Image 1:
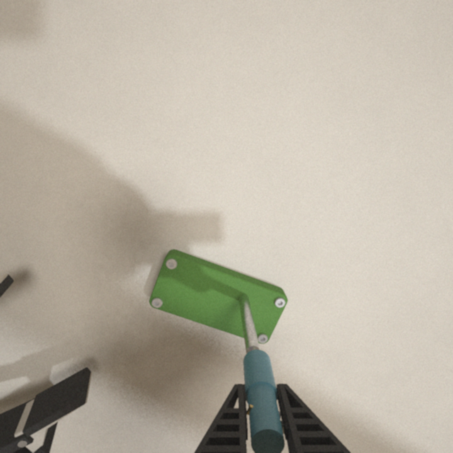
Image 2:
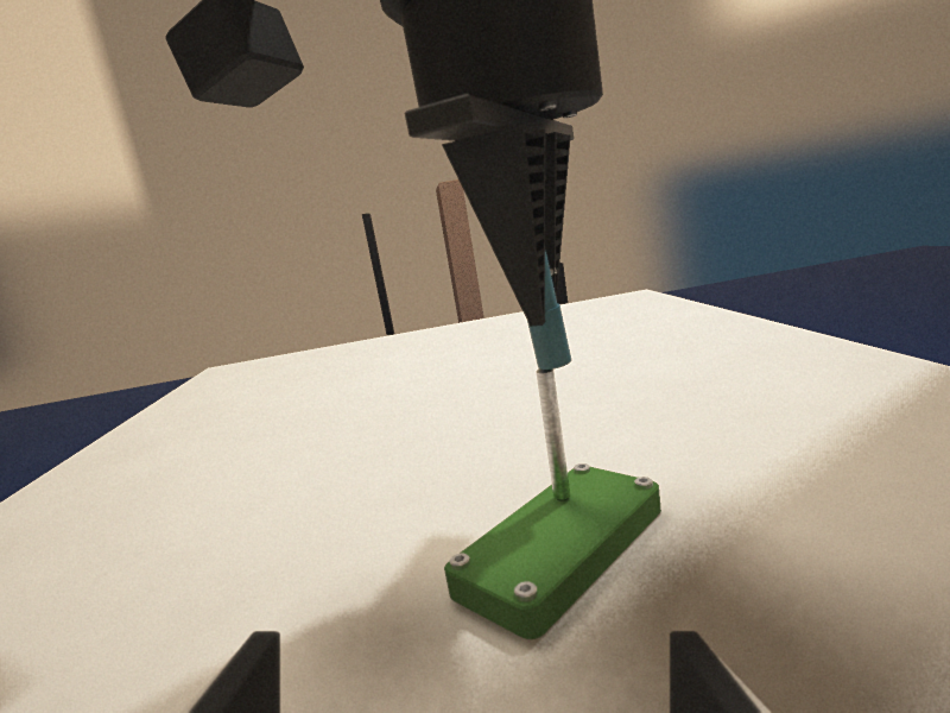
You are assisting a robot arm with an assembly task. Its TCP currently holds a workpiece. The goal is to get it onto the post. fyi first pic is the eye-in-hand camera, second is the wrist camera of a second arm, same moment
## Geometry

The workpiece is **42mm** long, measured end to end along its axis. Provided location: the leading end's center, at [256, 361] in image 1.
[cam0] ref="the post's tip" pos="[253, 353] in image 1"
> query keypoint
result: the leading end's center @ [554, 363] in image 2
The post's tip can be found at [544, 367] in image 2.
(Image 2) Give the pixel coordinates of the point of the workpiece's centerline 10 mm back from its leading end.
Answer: [549, 338]

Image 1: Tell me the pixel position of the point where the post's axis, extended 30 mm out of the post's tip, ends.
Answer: [263, 409]

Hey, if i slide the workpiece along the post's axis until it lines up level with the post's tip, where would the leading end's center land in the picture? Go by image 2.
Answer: [555, 365]

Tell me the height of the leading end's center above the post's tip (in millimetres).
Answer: 0.6

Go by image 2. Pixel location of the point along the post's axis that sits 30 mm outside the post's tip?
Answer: [533, 287]

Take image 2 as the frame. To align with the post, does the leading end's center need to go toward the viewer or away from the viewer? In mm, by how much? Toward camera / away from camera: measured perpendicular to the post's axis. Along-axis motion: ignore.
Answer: 0.4 mm toward

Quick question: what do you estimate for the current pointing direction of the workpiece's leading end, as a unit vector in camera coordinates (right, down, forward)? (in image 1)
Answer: [0.02, -0.16, 0.99]

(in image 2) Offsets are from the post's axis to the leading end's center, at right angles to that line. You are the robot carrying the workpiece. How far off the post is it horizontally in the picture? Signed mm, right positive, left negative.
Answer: +4.0 mm

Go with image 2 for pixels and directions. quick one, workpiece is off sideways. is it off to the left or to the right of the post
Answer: to the right

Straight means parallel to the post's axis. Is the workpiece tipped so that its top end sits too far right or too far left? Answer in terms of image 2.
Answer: left

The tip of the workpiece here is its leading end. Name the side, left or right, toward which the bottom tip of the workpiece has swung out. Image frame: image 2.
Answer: right

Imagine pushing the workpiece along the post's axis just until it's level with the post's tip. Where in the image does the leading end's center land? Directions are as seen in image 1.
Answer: [256, 360]
